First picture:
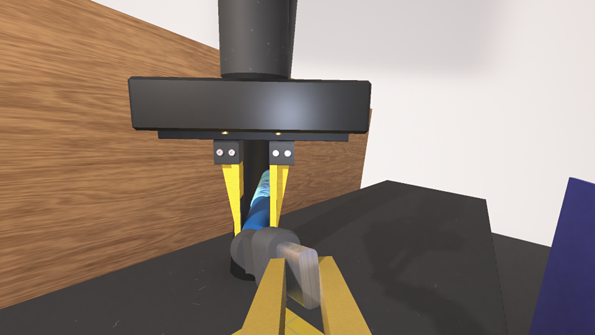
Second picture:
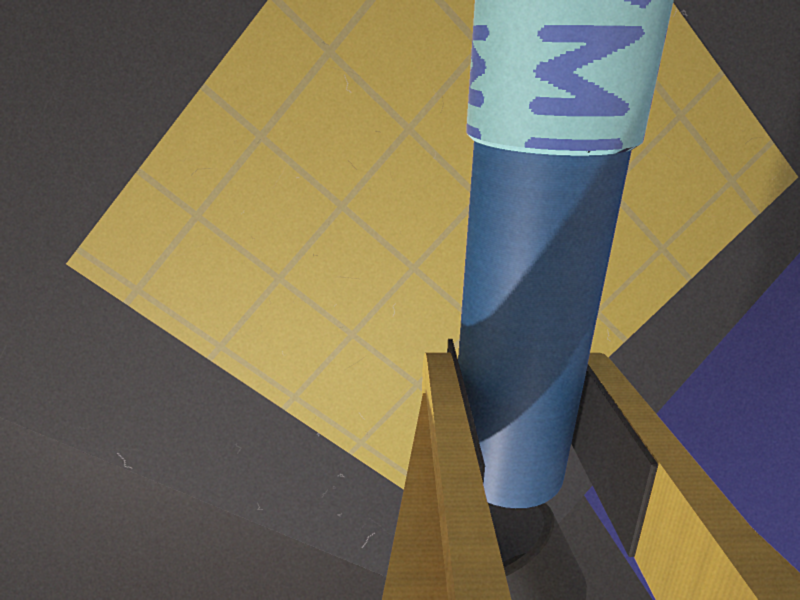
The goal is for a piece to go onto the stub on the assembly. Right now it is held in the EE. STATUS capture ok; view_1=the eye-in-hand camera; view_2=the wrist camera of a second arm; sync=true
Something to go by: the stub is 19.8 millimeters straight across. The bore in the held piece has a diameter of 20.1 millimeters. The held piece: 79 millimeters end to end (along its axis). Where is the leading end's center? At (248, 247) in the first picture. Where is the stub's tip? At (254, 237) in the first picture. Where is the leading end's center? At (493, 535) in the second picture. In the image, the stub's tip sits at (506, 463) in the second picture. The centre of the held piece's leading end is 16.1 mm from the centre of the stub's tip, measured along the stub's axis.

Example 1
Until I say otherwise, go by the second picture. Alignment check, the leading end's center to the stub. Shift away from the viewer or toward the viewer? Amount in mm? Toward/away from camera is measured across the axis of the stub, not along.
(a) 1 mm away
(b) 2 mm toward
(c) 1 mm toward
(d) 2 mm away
d

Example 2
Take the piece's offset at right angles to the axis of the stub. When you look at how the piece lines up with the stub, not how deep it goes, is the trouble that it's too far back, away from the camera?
No

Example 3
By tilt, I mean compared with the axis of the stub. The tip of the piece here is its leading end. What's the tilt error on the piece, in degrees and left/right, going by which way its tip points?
32° left

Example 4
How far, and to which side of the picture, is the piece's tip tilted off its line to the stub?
32° to the left

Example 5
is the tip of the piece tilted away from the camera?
yes

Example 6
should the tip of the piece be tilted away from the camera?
no

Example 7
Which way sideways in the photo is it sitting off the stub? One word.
left

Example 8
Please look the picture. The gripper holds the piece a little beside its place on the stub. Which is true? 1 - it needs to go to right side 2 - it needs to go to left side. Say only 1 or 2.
1
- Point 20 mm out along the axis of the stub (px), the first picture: (249, 253)
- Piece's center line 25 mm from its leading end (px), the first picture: (262, 254)
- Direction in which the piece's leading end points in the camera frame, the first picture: [-0.46, 0.10, 0.88]
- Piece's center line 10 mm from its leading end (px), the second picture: (515, 579)
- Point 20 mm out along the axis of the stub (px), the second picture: (495, 540)
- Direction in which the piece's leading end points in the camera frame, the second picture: [-0.45, -0.89, -0.09]
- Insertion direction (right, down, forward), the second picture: [0.01, -0.89, -0.45]
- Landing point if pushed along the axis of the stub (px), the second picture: (501, 471)
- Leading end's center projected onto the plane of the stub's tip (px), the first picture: (252, 235)

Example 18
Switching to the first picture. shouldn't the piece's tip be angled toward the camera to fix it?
yes

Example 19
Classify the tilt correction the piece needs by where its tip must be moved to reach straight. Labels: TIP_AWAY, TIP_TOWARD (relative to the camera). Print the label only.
TIP_TOWARD
